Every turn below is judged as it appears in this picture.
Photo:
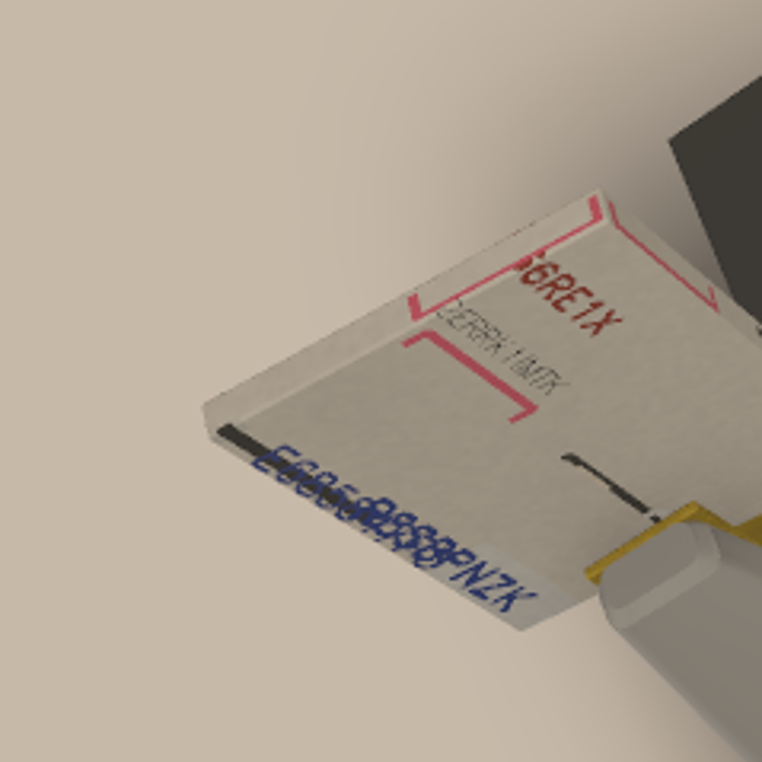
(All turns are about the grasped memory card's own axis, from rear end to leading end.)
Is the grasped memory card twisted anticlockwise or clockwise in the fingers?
Clockwise

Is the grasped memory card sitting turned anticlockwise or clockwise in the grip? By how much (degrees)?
Clockwise, 5°
